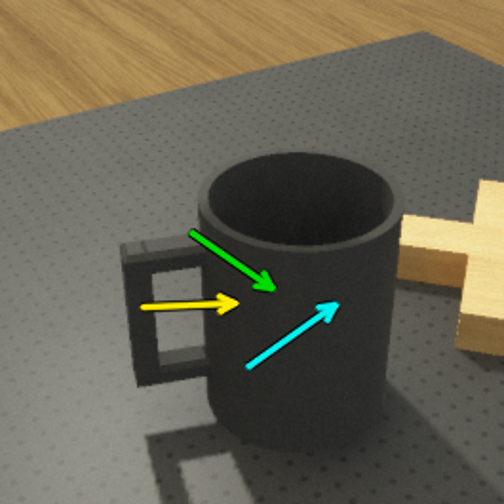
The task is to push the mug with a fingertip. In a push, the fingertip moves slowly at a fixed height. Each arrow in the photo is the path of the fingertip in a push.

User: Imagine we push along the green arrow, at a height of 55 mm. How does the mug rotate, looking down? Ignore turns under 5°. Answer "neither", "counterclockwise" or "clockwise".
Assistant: counterclockwise
